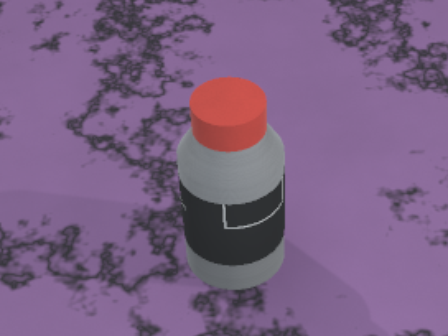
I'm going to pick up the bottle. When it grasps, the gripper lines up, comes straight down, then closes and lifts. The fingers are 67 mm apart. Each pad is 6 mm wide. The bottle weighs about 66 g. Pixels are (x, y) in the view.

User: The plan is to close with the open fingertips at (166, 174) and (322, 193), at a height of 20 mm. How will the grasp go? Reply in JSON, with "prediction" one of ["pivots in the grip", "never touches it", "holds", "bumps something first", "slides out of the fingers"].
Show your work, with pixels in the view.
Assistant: Way in: clear.
The fingers overlap it by 41 mm from their tips.
They meet a corner or a slope.
That's too steep for friction to hold.
Answer: {"prediction": "slides out of the fingers"}
